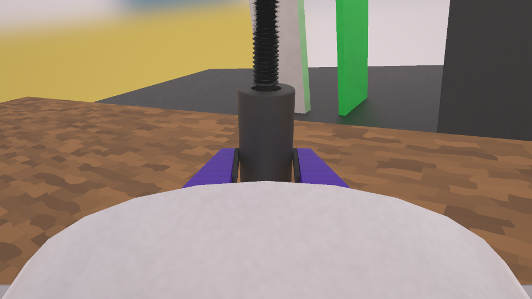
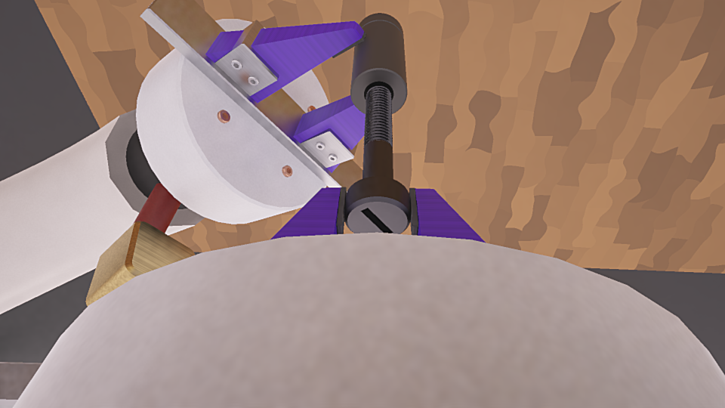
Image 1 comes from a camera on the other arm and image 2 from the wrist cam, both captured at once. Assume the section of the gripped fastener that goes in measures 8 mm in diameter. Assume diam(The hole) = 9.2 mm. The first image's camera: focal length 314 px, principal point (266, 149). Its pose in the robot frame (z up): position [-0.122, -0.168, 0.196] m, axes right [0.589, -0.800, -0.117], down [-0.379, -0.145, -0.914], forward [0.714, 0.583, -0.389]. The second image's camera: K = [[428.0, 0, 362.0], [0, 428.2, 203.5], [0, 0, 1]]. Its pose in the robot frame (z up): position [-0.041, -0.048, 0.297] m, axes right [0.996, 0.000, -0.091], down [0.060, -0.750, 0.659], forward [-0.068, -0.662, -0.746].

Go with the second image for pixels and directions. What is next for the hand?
It's lined up and straight, so push it straight in.
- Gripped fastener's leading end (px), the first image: (265, 83)
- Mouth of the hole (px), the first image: (266, 88)
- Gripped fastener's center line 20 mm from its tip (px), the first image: (266, 11)
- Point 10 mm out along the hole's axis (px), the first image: (266, 53)
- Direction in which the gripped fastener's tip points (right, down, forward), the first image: [0.00, 0.91, 0.41]
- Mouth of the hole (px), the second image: (378, 94)
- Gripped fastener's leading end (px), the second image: (378, 96)
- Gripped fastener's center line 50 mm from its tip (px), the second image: (377, 221)
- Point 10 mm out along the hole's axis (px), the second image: (378, 113)
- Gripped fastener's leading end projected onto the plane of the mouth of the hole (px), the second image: (378, 93)
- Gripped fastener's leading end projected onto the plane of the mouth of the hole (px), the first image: (265, 87)
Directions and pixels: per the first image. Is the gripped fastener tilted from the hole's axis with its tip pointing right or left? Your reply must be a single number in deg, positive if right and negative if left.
0.0
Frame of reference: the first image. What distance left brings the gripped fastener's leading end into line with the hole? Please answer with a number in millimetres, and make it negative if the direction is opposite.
-0.2
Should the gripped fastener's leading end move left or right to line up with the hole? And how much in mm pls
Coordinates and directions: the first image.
Right, 0.2 mm
